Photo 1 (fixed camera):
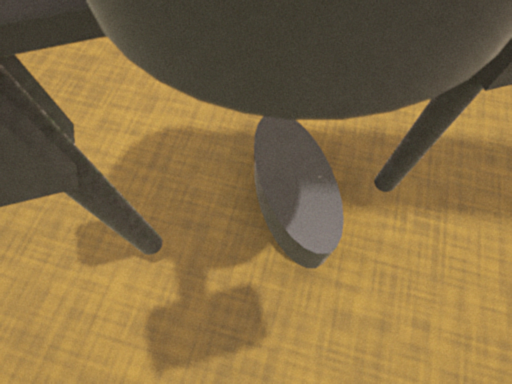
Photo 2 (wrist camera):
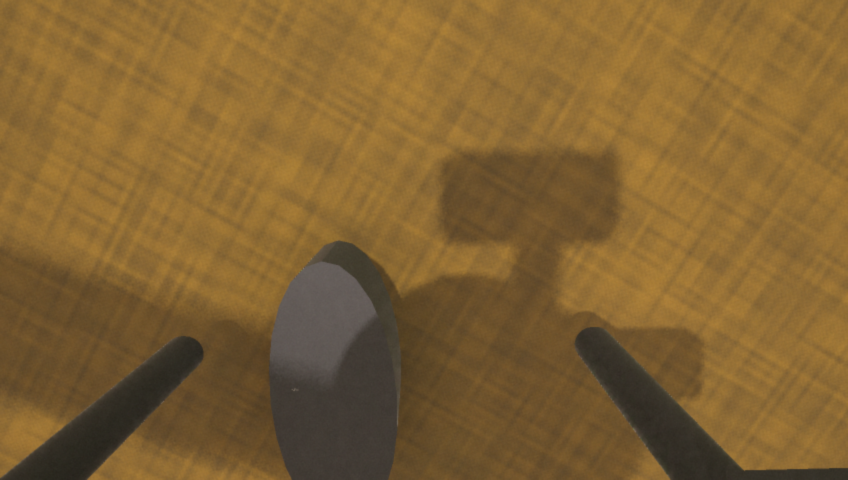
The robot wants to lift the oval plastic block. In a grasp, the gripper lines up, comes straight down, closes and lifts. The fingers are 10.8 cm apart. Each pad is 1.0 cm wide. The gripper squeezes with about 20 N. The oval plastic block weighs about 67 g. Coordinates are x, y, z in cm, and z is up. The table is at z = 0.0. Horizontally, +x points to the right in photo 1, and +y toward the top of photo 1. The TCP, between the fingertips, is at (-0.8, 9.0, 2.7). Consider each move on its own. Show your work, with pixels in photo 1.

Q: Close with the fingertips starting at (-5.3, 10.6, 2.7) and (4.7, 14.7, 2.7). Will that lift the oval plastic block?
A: Open fingertips: (182, 182) and (369, 115)
Their height above the table: 2.7 cm
Way in: clear.
The fingers overlap it by 0.6 cm from their tips.
Width at the pads: 3.0 cm
Once gripped, the pads press on it about 15° from head-on.
Weight: about 67 g
Center of mass: (293, 190), 2.1 cm horizontally from the middle of where it's gripped
The pads can hold that.
Answer: Yes.

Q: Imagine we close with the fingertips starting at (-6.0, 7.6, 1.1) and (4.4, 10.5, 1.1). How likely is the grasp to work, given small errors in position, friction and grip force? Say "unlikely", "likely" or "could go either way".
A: Open fingertips: (170, 249) and (365, 197)
Their height above the table: 1.1 cm
Way in: clear.
The fingers overlap it by 2.3 cm from their tips.
Width at the pads: 3.3 cm
Once gripped, the pads press on it about 10° from head-on.
Weight: about 67 g
Center of mass: (293, 190), 1.3 cm horizontally from the middle of where it's gripped
The pads can hold that.
Answer: likely
